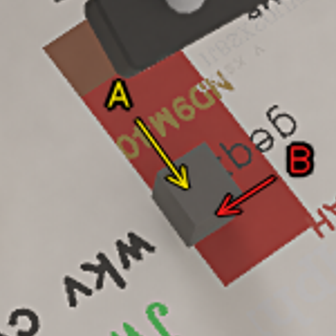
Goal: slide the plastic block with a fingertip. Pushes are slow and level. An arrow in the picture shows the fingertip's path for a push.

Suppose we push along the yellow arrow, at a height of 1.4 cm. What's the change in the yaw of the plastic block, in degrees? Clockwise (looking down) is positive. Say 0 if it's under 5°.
0

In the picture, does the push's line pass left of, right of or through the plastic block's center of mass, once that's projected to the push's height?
Through it

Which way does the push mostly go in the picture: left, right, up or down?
down
